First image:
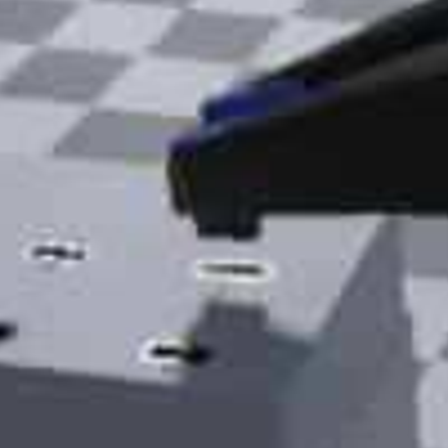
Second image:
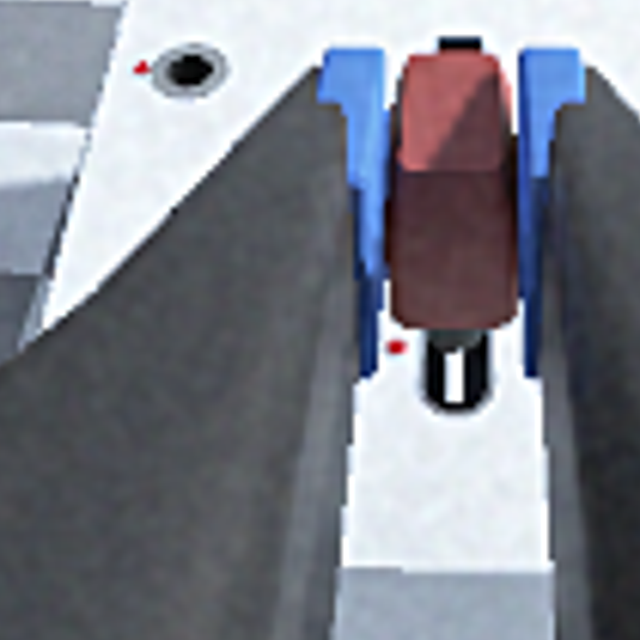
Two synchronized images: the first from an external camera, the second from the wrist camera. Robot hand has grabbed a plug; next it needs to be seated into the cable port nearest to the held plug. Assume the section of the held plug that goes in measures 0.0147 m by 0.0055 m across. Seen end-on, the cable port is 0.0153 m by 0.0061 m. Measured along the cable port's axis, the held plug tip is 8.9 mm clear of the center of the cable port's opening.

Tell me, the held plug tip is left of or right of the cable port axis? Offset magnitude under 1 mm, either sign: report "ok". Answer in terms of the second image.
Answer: ok
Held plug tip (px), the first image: [229, 234]
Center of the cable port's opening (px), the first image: [233, 270]
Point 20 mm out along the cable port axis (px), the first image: [224, 186]
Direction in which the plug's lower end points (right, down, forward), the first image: [0.13, 0.83, 0.55]
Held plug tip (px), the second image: [454, 293]
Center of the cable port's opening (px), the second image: [456, 347]
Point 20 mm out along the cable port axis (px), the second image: [455, 216]
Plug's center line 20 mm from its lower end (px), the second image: [452, 141]
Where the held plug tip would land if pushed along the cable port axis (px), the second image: [455, 348]
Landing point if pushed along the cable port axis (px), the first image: [233, 271]
